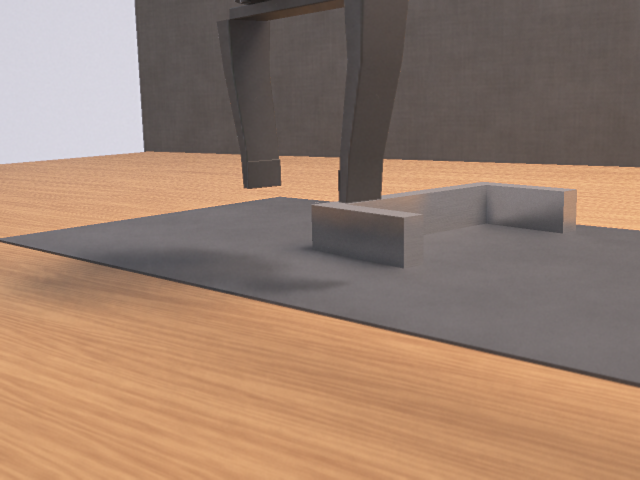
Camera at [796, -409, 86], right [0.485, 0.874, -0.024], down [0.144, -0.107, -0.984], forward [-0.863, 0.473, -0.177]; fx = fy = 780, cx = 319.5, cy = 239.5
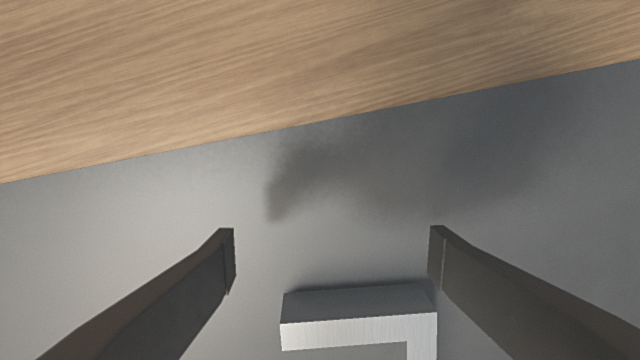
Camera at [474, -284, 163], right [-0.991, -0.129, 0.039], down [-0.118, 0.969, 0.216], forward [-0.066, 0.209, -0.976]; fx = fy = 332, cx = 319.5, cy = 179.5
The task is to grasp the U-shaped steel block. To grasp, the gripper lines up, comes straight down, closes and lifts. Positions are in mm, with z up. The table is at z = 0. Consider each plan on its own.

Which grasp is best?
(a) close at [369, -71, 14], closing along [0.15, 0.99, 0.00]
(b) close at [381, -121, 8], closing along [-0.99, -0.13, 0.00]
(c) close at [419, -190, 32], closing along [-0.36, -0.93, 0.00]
(b)

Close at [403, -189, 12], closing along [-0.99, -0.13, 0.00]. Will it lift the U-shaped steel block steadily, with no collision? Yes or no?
No

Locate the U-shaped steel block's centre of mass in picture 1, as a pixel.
[432, 216]

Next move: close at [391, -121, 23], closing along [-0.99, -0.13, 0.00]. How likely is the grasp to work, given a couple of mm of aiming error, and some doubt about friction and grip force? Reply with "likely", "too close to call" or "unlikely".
too close to call

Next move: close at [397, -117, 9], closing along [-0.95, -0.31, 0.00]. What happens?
It's held firmly, and lifts cleanly.

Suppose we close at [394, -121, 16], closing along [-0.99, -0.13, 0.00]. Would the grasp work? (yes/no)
yes

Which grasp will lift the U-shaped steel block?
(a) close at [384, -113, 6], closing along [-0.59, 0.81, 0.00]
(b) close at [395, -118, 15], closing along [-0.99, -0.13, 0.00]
(b)
